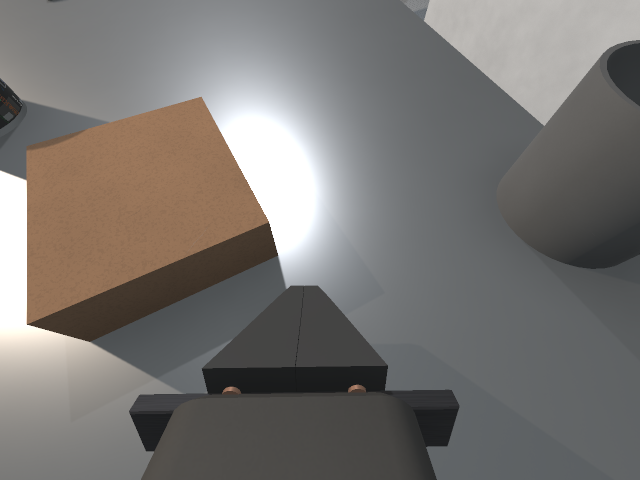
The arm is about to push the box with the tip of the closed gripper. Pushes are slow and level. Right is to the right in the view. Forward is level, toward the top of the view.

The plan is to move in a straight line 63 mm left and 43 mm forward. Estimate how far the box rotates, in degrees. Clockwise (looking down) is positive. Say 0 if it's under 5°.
0

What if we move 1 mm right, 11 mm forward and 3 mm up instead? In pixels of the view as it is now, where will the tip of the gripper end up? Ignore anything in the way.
(306, 276)
